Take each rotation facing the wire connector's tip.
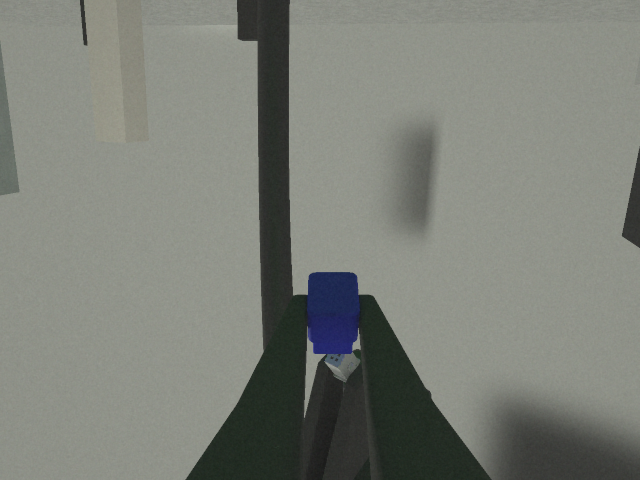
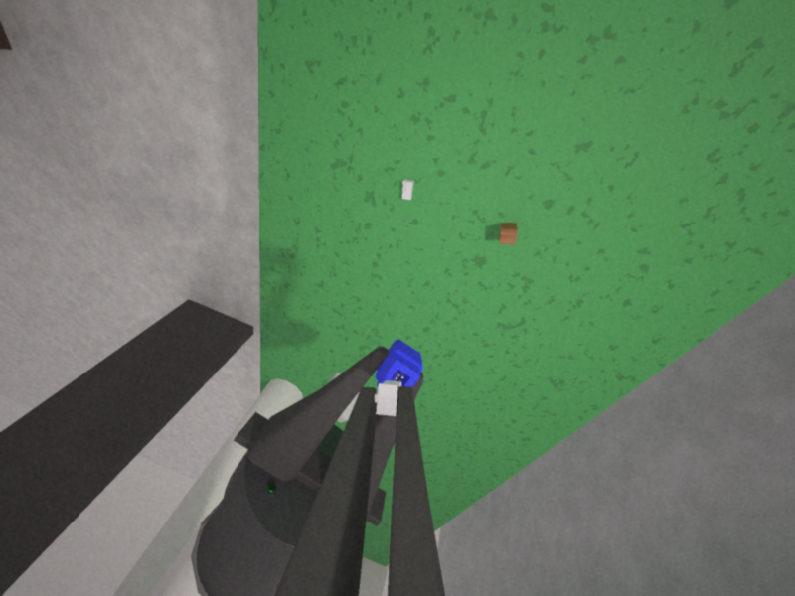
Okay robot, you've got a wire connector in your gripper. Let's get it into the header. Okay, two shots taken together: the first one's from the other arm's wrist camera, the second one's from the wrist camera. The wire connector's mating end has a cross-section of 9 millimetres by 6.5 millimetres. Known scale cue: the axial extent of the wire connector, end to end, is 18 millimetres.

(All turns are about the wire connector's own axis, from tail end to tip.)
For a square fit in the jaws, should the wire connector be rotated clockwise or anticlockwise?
clockwise
